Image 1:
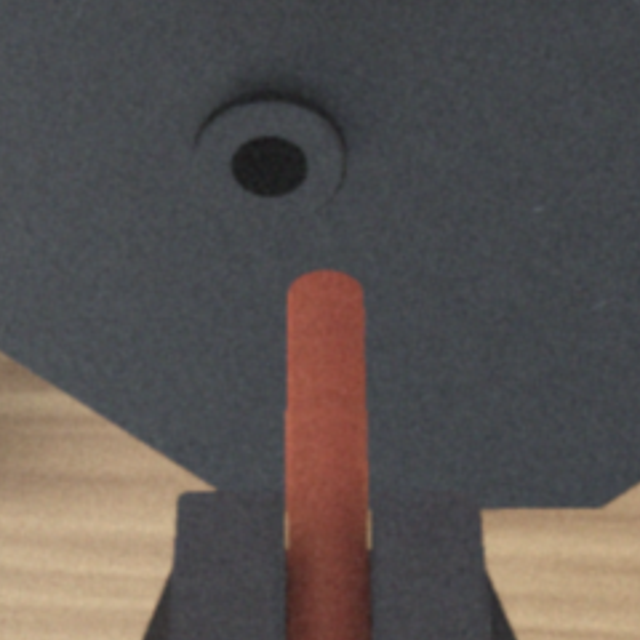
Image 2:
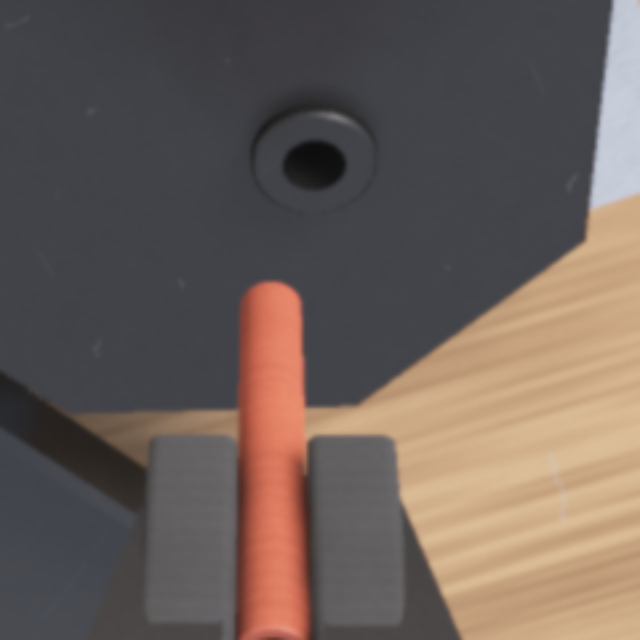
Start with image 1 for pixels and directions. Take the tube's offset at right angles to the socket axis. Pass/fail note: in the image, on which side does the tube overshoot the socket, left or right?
Right
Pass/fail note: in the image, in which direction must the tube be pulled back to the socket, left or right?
Left
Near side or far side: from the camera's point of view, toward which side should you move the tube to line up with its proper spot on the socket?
Far side
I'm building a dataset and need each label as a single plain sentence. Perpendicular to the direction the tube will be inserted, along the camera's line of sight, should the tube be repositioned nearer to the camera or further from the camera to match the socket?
It should be repositioned further from the camera.
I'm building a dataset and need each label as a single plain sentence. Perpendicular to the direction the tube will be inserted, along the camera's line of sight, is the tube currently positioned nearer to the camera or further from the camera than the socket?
It is positioned nearer to the camera.
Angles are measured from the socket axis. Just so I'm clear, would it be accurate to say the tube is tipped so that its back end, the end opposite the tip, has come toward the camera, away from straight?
No
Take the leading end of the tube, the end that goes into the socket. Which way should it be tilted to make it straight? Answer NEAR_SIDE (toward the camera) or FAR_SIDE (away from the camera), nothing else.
FAR_SIDE
